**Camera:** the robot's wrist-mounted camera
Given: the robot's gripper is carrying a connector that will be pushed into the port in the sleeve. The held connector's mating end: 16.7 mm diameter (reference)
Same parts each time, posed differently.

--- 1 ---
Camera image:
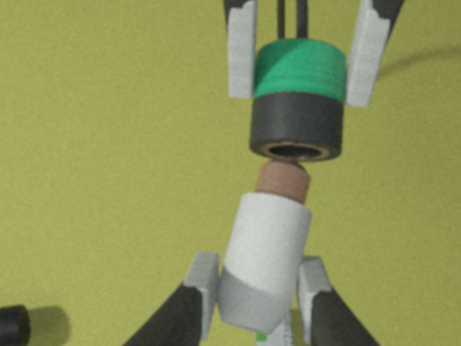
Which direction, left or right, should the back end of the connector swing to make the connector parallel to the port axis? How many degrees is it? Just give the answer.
9.9 deg right

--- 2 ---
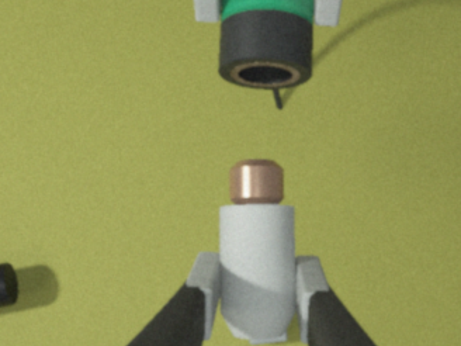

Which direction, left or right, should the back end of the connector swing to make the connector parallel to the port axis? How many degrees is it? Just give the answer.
2.6 deg left

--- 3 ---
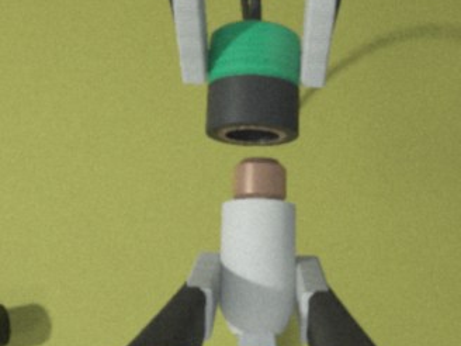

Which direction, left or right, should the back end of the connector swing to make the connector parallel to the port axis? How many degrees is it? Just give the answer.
0.6 deg left

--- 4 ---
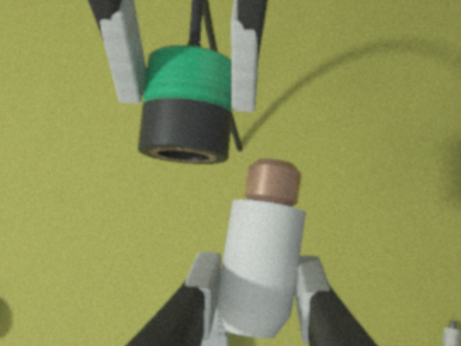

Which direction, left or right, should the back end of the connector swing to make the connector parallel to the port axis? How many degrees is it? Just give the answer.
4.6 deg right

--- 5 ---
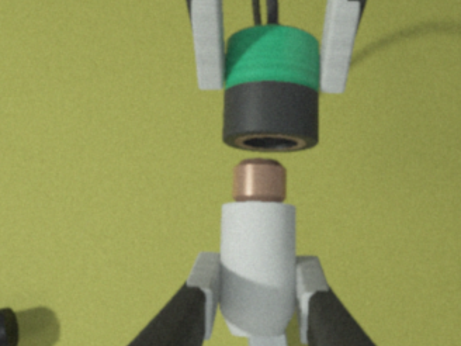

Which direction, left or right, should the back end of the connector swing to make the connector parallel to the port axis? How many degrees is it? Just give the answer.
0.6 deg left

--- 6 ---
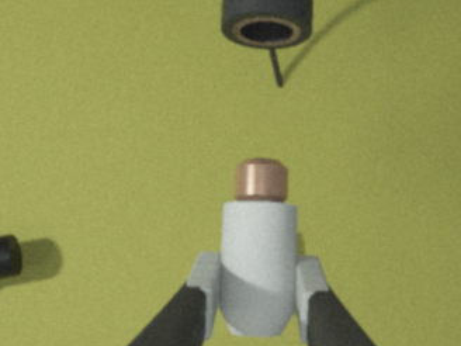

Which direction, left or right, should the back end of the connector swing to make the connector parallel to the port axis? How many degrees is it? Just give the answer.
0.0 deg

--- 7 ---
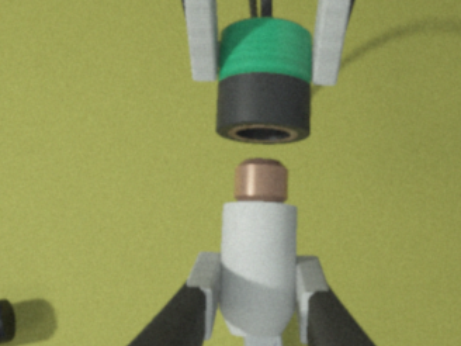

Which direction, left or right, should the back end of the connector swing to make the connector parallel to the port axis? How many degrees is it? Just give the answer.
0.0 deg

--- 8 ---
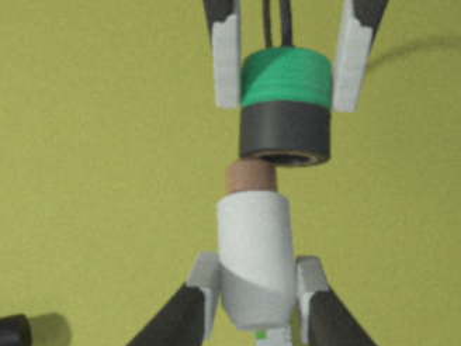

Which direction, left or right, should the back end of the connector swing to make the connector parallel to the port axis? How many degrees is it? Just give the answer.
5.8 deg left
